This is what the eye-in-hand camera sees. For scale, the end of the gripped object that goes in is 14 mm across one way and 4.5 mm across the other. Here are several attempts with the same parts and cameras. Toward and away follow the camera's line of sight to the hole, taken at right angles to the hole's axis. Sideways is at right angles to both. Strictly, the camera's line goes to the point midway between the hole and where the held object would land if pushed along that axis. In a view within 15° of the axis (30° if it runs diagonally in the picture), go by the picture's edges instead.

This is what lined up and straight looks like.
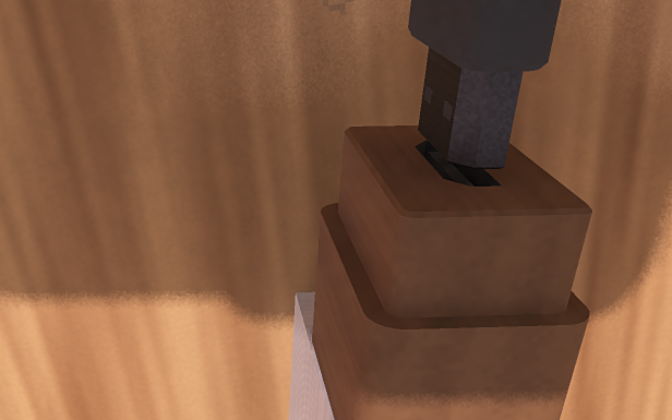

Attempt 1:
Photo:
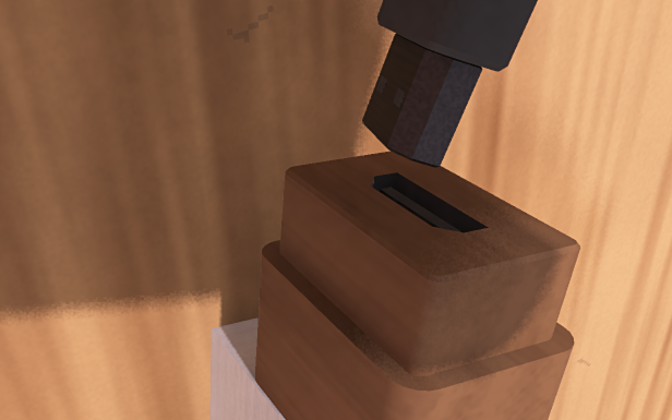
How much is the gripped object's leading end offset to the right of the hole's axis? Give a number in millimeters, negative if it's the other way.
-3.3

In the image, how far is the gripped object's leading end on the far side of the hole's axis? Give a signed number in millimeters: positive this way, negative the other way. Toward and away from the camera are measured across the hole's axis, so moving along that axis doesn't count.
1.0

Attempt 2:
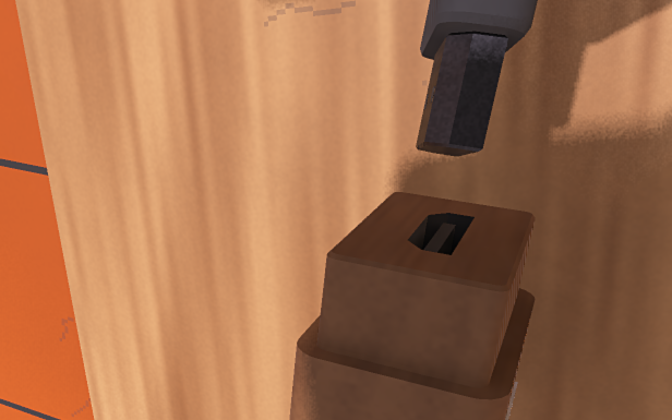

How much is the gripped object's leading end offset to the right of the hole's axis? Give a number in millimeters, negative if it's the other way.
-1.0

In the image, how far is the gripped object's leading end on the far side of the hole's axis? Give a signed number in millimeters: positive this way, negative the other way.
-7.1

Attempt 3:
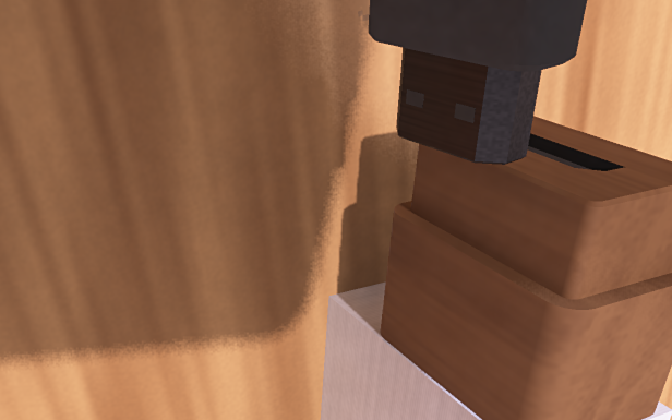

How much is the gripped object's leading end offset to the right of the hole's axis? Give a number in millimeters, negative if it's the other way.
-10.1

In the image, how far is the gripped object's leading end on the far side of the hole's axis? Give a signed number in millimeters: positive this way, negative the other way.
-11.4

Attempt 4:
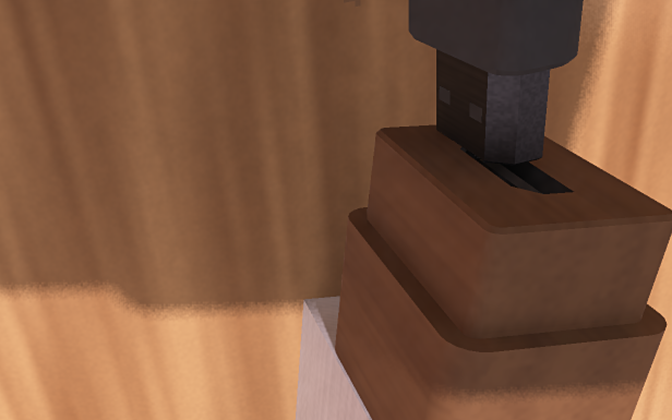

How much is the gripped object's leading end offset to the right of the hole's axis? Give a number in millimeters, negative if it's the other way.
-2.9

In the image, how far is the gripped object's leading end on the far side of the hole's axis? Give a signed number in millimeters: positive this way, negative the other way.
4.4

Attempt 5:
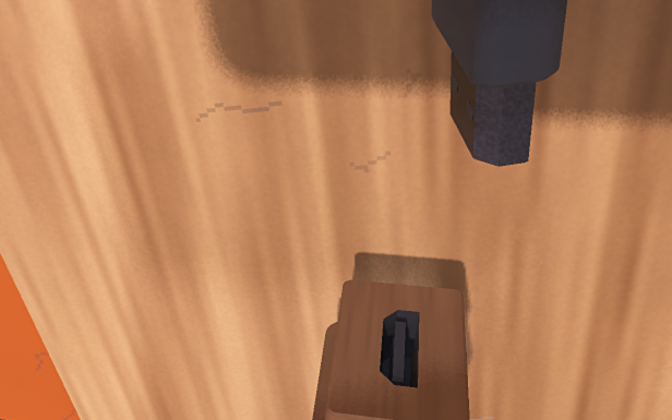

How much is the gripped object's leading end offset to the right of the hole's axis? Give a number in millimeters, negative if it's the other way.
4.8

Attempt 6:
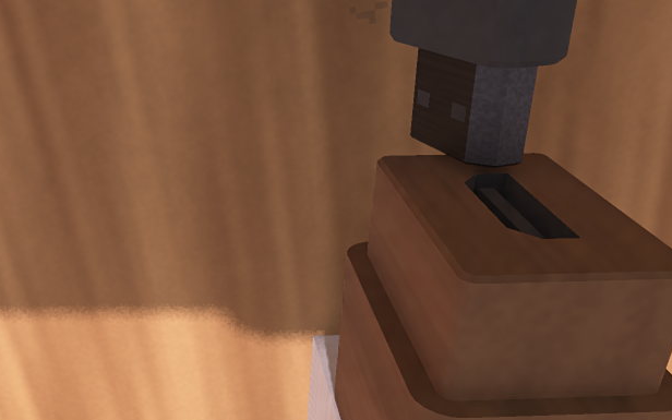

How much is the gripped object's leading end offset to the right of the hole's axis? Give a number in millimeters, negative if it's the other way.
-5.5

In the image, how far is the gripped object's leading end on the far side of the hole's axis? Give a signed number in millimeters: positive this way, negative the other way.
12.3

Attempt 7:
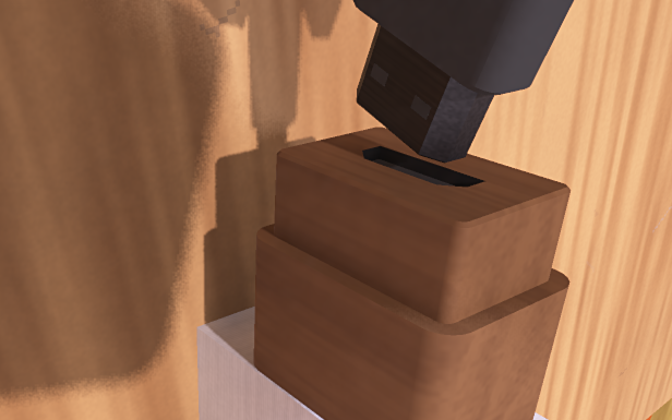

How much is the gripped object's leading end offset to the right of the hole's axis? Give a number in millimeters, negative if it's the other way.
-1.8

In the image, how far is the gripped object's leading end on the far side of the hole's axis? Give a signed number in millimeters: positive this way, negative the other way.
1.0
